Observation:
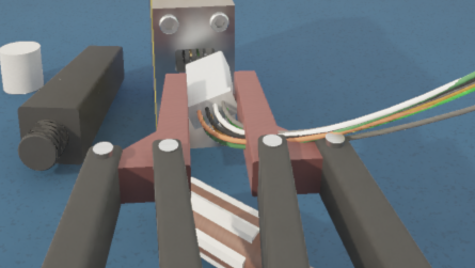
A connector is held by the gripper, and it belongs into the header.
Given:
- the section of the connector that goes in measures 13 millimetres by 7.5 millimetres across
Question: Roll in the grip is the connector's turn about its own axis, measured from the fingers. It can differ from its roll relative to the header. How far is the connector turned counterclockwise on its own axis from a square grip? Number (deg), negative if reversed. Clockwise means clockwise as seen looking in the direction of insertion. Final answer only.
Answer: 22
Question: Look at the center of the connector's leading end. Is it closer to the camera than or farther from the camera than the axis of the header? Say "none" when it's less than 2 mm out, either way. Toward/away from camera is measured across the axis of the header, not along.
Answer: none
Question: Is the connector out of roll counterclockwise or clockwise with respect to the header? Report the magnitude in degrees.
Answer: Counterclockwise, 22°
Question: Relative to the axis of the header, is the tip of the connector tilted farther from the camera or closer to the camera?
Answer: Closer
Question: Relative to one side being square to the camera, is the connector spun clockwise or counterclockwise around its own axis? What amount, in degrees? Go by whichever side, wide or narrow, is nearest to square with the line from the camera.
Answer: Counterclockwise, 17°
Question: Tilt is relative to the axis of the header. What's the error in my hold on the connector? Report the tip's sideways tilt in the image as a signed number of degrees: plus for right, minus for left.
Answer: 4°
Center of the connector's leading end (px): [207, 66]
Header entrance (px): [195, 60]
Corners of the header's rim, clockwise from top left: [175, 49], [214, 47], [215, 70], [175, 72]
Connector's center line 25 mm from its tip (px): [212, 107]
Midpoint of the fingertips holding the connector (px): [210, 87]
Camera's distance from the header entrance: 20.0 cm
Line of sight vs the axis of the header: 22°
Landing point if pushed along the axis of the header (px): [205, 57]
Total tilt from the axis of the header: 7°
